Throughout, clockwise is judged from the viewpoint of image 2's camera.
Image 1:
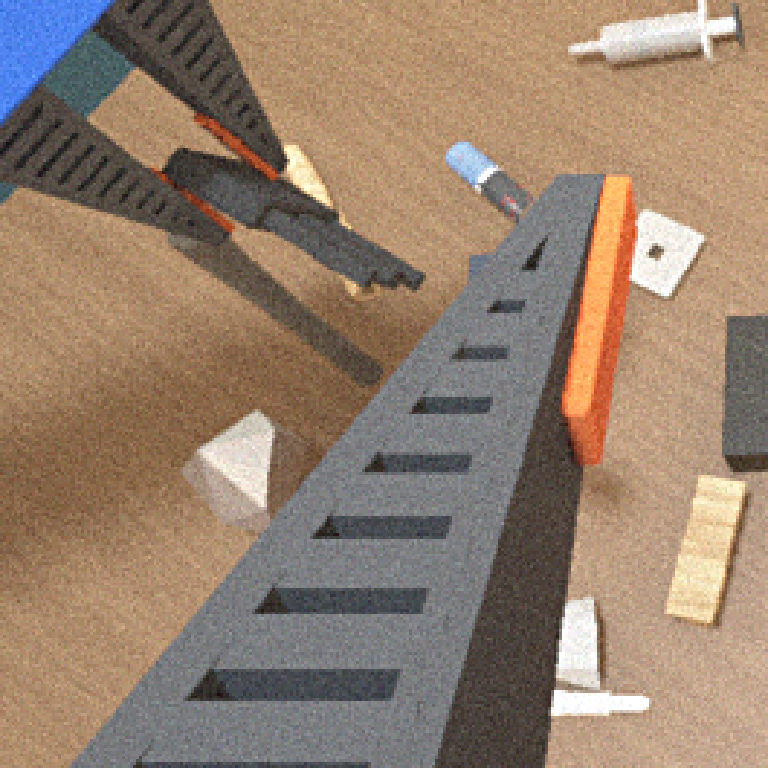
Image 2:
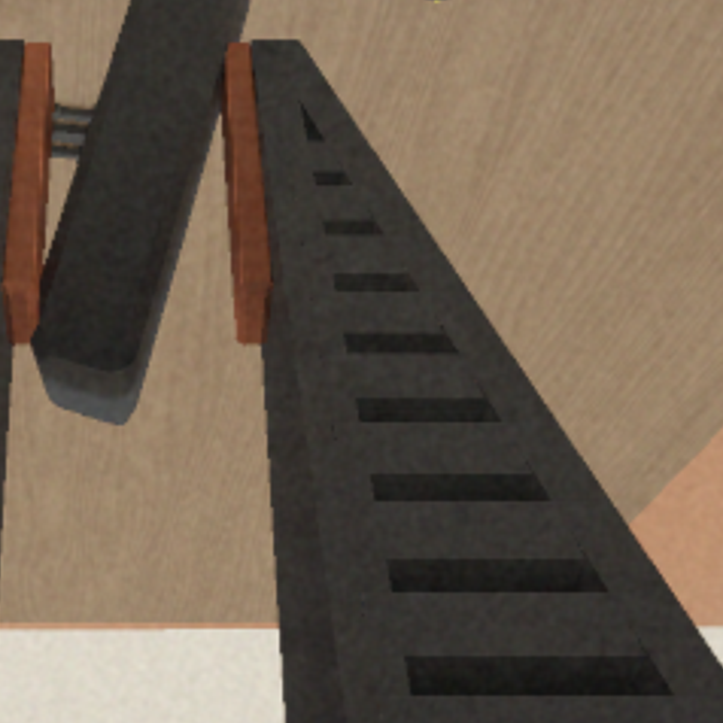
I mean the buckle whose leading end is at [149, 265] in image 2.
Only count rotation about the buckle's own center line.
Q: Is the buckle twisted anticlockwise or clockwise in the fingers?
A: clockwise
